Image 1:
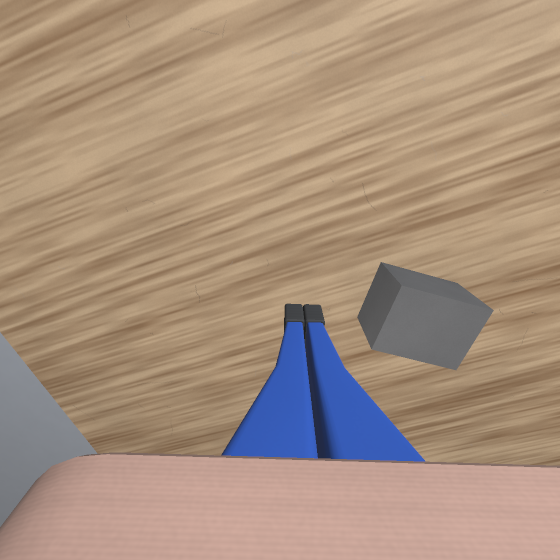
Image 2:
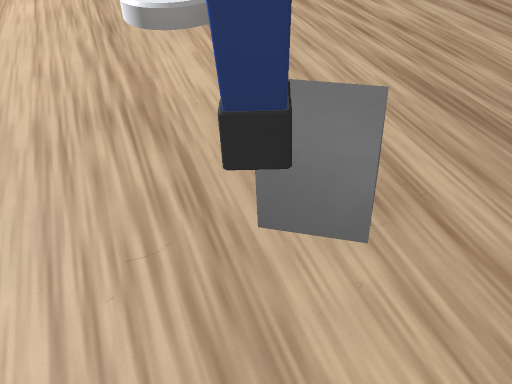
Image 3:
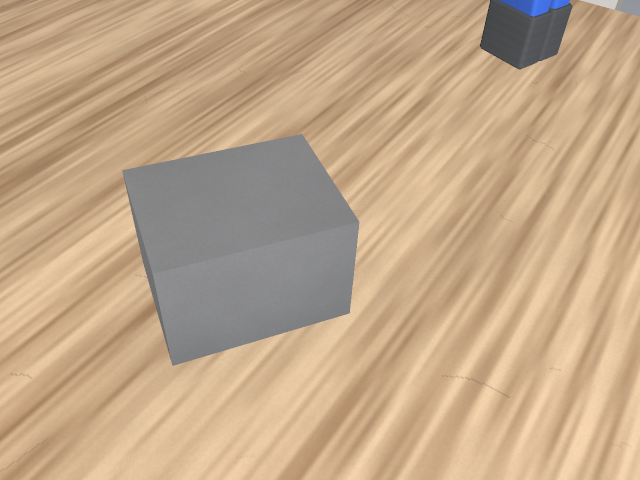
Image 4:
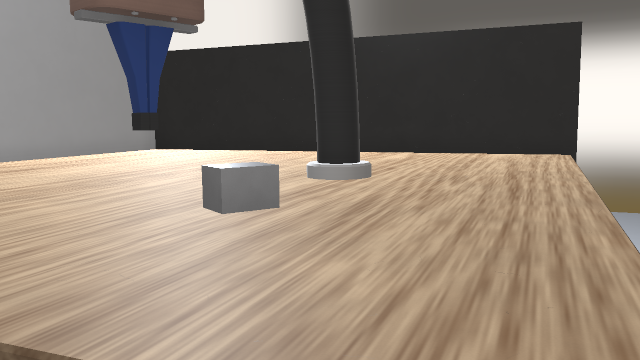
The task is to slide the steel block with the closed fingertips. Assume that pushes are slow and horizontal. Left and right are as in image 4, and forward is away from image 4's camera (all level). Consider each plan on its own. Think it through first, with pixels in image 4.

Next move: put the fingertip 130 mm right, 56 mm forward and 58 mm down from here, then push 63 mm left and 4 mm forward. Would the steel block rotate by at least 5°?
Center of mass: (240, 186)
Path: (305, 188) to (238, 189)
Looking along the push, its line passes 17 mm right of the center of mass.
Pushing on the right turns it counterclockwise.
Answer: Yes

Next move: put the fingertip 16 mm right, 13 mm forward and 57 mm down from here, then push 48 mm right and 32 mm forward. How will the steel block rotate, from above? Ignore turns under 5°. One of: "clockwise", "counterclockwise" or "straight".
Center of mass: (240, 186)
Path: (172, 195) to (234, 190)
Looking along the push, its line passes 7 mm left of the center of mass.
Pushing on the left turns it clockwise.
Answer: clockwise
